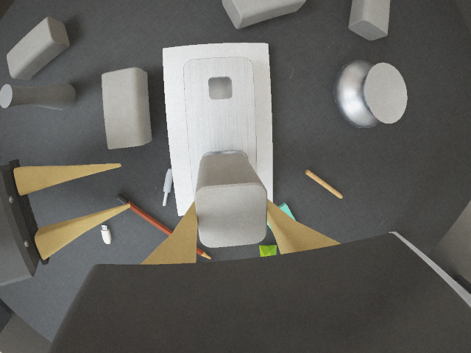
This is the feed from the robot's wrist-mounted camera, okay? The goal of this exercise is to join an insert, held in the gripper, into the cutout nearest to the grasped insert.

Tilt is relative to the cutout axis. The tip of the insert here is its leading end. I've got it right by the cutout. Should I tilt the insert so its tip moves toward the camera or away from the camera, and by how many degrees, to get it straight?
Tip away from the camera, 3°
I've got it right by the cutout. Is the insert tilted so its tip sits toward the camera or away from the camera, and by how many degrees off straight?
Tip toward the camera, 3°
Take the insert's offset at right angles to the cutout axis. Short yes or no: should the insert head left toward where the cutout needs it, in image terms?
No
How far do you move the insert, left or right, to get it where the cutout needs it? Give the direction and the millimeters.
1.5 mm right
